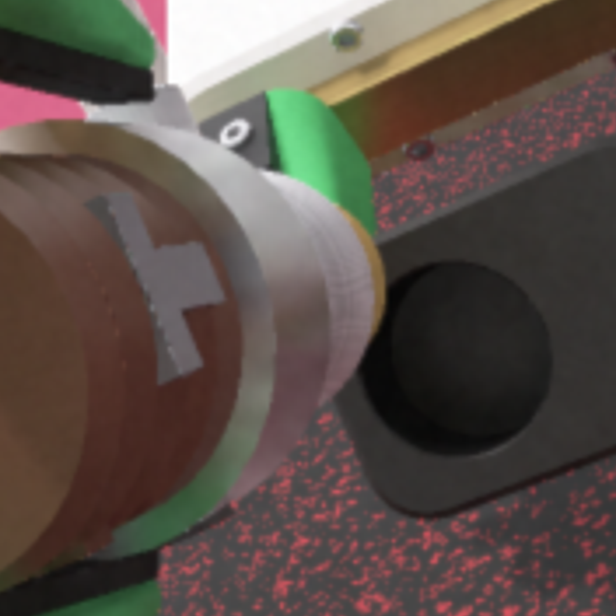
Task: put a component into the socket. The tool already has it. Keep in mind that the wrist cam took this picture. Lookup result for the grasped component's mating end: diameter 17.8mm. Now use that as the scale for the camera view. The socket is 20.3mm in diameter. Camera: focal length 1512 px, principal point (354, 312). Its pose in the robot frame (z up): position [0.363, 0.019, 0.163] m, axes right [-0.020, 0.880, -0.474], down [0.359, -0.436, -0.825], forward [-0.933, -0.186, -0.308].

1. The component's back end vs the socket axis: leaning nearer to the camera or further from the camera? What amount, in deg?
0°
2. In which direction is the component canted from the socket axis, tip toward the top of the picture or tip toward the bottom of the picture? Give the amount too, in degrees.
0°
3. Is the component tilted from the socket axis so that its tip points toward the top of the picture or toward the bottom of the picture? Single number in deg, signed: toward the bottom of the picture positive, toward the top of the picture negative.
0
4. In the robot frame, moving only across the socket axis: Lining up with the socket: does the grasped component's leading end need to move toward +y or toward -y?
+y
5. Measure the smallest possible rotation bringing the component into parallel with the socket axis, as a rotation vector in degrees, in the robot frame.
[0, 0, 0]
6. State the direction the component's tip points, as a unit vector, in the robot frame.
[-0.93, 0.10, -0.35]
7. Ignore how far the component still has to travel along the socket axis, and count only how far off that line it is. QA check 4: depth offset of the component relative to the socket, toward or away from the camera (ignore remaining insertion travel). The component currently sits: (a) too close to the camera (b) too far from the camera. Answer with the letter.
b
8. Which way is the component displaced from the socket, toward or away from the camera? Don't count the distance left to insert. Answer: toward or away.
away
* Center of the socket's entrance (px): (452, 361)
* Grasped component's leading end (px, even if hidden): (298, 286)
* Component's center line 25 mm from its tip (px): (203, 309)
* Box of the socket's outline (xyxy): [359, 264, 550, 457]
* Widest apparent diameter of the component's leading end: 175 px
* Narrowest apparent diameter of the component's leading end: 165 px
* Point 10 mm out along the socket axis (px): (431, 373)
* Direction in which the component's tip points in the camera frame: [0.27, -0.09, 0.96]
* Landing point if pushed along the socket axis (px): (340, 276)
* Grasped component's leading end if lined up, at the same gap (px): (421, 379)
